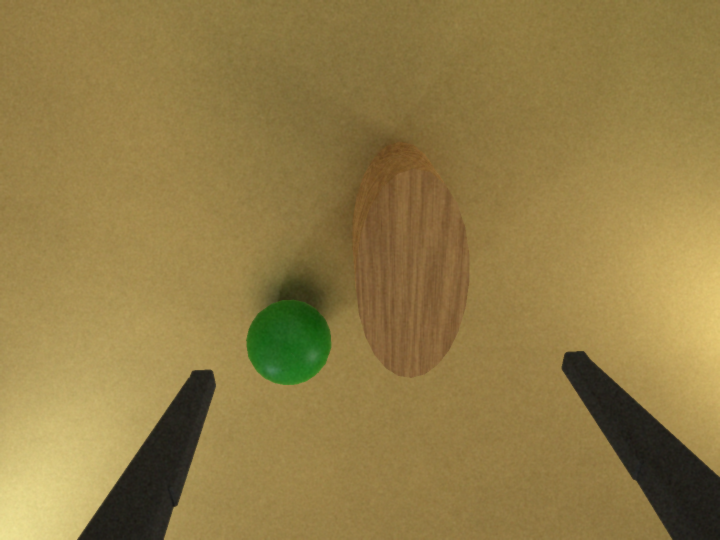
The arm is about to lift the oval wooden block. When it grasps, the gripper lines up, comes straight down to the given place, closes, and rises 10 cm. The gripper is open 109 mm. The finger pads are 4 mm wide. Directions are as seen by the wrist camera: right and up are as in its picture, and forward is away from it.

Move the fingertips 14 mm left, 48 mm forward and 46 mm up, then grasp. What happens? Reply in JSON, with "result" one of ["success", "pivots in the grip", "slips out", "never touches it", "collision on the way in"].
{"result": "success"}

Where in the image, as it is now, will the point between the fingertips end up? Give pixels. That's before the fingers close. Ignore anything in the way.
(350, 232)

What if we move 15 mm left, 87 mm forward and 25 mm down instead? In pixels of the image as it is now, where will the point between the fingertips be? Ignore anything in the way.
(348, 384)

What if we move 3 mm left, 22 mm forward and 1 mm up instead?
(378, 354)
